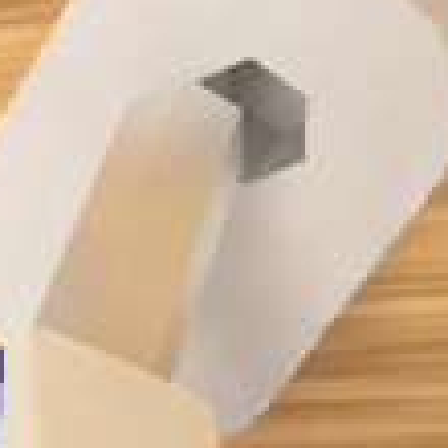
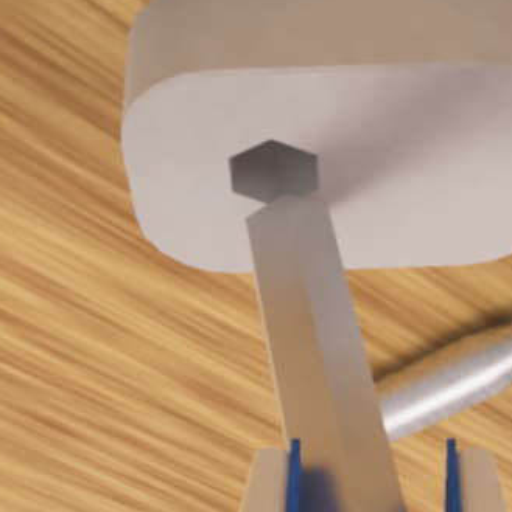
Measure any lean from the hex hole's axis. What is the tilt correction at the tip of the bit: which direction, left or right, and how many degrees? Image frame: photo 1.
Right, 5°
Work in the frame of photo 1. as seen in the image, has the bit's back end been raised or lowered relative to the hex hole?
it's been lowered.
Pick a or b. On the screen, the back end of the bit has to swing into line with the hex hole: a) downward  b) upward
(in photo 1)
b
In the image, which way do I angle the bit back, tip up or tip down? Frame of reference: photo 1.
Tip down
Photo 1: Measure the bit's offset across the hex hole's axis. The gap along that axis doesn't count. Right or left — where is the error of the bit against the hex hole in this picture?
Left
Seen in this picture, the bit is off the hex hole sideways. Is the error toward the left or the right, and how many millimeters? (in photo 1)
Toward the left, 3.3 mm
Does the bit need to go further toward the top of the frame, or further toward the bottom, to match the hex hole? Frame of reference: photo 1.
Further toward the bottom
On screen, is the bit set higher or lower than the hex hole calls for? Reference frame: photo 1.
higher
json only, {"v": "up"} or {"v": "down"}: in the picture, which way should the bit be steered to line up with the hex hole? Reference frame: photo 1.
{"v": "down"}
